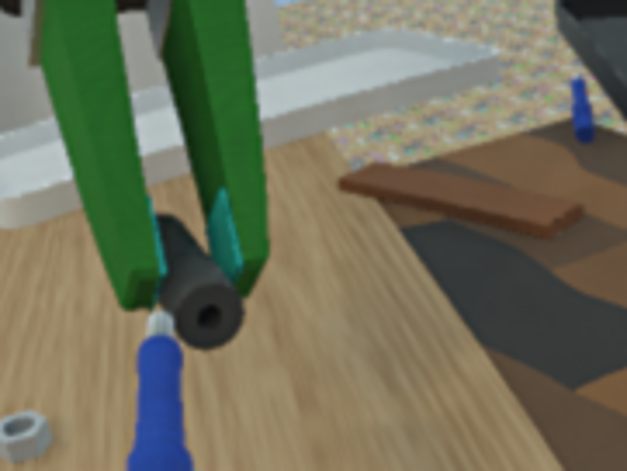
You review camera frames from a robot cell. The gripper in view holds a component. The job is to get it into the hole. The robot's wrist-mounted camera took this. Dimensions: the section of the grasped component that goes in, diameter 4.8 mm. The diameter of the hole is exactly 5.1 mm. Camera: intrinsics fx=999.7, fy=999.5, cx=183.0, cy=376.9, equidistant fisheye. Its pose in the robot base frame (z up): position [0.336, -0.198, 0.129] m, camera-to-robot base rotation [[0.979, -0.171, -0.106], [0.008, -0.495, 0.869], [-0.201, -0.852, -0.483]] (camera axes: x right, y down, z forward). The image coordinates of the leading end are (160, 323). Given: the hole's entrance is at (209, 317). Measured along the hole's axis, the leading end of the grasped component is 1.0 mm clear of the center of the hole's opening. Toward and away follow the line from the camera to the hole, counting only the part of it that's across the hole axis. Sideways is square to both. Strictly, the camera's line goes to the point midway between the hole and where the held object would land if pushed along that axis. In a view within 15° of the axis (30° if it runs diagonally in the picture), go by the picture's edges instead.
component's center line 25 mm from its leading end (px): (160, 381)
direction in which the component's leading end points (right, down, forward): [-0.02, -0.43, 0.90]
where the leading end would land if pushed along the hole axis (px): (159, 321)
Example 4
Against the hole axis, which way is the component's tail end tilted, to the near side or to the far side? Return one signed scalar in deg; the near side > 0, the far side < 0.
+8
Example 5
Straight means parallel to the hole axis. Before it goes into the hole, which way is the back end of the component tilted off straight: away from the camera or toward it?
The back end is tilted 8° toward the camera.
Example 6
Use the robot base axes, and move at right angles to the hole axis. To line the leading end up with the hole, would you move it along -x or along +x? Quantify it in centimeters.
0.92 cm +x
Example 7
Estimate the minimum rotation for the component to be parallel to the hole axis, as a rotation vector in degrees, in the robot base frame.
[5, 1, 12]
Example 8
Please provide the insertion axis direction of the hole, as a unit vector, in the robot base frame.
[-0.25, 0.97, 0.02]
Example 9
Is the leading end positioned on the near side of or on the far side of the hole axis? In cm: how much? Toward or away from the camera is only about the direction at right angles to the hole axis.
0.50 cm to the near side
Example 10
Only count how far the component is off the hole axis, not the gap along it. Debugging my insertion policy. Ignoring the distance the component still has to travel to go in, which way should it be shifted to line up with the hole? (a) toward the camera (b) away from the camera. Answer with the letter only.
b
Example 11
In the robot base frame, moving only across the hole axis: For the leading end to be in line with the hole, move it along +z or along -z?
-z
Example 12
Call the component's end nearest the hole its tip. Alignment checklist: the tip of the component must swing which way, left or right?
left
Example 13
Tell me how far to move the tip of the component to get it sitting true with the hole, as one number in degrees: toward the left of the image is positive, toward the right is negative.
10°
